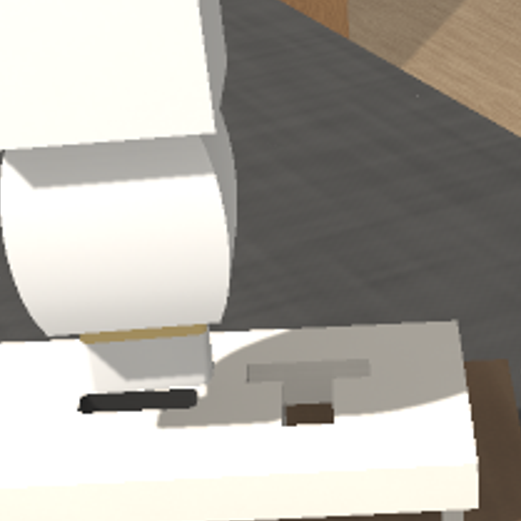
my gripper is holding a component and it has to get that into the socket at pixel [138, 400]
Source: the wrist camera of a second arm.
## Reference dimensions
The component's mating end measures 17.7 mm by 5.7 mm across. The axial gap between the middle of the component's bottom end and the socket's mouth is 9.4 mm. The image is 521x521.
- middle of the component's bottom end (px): (152, 380)
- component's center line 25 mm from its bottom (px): (126, 221)
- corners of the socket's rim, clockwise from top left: (81, 393), (199, 388), (196, 407), (76, 414)
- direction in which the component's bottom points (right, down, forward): [0.07, 0.87, 0.49]
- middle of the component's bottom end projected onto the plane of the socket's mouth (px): (159, 436)
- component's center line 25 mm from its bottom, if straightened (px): (133, 221)
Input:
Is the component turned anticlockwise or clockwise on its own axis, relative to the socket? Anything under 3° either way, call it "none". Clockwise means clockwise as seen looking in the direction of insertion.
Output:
none
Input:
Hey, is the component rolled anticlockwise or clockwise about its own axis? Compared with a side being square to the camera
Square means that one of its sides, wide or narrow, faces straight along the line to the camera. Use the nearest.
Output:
clockwise
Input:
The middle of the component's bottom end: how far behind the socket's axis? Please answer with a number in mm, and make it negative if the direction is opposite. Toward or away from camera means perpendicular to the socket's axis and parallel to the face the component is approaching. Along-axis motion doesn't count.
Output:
-11.0
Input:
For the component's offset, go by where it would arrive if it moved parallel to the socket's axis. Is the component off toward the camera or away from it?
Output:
toward
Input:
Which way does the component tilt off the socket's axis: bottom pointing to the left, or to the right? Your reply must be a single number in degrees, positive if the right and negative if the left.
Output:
+2
